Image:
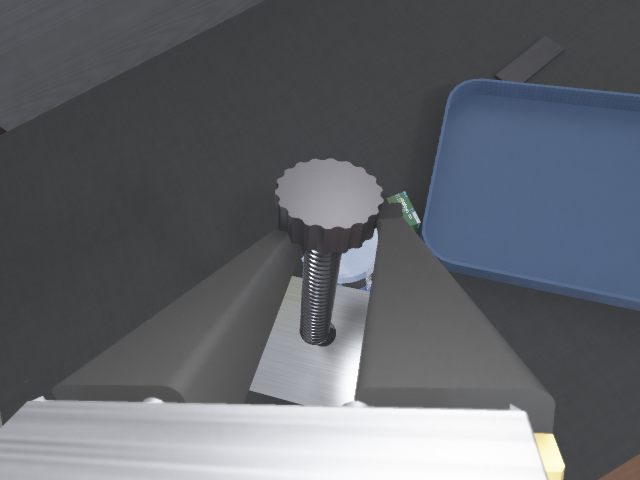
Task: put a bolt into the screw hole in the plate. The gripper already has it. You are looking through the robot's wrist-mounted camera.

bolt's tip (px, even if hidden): (314, 332)
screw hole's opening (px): (323, 333)
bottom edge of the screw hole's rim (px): (323, 346)
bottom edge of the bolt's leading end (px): (314, 344)
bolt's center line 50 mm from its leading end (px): (320, 274)
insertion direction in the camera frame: [0.14, 0.36, 0.92]
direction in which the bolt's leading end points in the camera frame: [-0.07, 0.68, 0.73]
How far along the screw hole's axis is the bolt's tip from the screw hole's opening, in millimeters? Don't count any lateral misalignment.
Can't tell exactly from nearly end-on: roughly 28 to 55 mm. A side view would help.
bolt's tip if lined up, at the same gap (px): (312, 322)
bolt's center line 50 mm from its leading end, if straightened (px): (295, 315)
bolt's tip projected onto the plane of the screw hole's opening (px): (324, 341)
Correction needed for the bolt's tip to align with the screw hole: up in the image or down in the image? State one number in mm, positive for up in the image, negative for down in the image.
5.4
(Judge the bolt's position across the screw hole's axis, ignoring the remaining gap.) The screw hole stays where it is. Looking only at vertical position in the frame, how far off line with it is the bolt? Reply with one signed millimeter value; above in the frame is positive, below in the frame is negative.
-5.4 mm
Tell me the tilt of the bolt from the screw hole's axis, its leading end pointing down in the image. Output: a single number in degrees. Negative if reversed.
22
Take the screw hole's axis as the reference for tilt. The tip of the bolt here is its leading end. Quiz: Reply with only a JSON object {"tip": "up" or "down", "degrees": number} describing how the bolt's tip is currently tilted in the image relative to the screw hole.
{"tip": "down", "degrees": 22}
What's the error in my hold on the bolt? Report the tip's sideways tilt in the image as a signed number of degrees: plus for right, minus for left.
-11°
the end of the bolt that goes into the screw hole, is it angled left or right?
left
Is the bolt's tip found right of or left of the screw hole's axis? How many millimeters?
right, 1.1 mm
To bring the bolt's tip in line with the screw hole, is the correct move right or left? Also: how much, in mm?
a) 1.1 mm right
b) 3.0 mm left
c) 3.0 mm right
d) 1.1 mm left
d
